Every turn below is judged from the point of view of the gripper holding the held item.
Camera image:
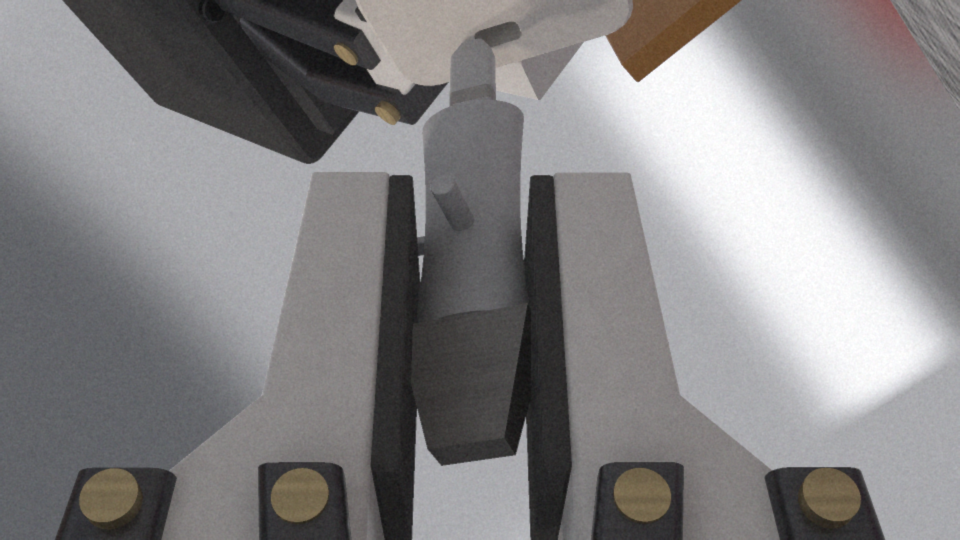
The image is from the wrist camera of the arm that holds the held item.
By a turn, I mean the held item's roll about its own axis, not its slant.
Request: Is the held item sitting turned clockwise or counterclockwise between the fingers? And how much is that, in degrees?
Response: counterclockwise, 18°
